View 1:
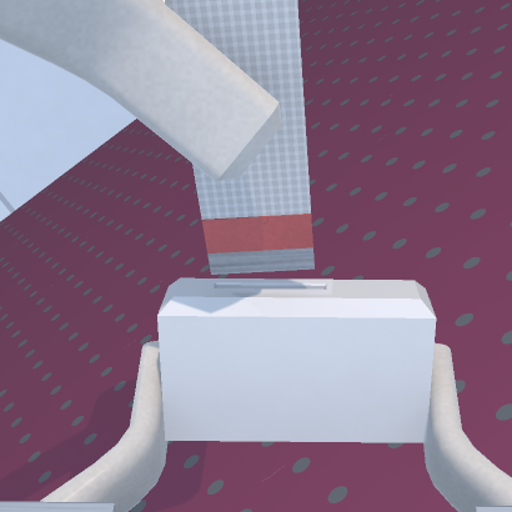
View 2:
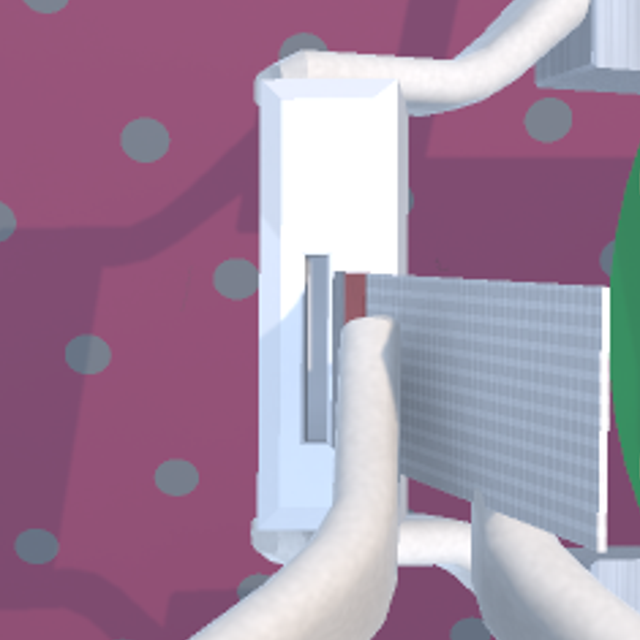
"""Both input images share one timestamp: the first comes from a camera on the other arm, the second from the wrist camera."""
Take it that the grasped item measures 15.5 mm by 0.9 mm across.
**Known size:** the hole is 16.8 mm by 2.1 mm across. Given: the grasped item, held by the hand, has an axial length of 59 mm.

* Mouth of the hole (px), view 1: (270, 285)
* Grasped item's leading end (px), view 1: (262, 270)
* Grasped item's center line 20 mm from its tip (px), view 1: (249, 154)
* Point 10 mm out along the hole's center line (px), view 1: (270, 222)
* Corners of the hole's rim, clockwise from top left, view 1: (216, 282), (325, 283), (325, 288), (215, 287)
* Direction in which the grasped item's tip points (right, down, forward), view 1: [0.06, 0.71, 0.71]
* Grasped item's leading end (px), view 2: (336, 359)
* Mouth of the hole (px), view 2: (315, 348)
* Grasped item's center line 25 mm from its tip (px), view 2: (423, 379)
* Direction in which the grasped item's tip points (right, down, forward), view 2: [-0.29, -0.04, 0.96]
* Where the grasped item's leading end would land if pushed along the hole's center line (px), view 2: (339, 360)
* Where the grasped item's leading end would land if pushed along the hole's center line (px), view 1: (263, 290)

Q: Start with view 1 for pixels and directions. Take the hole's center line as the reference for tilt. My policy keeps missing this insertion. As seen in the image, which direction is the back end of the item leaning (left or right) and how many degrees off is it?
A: Left, 4.8 degrees

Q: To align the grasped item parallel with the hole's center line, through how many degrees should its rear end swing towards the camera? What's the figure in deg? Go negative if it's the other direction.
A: -19.8

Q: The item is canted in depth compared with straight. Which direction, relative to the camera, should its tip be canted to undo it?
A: Toward the camera

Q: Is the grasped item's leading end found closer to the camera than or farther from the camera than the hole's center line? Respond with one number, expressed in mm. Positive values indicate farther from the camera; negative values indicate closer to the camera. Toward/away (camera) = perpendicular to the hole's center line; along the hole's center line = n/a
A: -2.2

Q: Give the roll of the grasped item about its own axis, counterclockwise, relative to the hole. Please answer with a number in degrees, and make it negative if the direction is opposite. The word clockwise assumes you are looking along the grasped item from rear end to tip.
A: 0.1

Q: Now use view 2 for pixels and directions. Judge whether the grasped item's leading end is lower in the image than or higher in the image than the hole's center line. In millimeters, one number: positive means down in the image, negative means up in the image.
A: 1.1

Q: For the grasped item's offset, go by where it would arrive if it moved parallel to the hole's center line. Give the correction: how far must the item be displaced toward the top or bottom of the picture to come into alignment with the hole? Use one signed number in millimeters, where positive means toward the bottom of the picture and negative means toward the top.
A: -1.1 mm
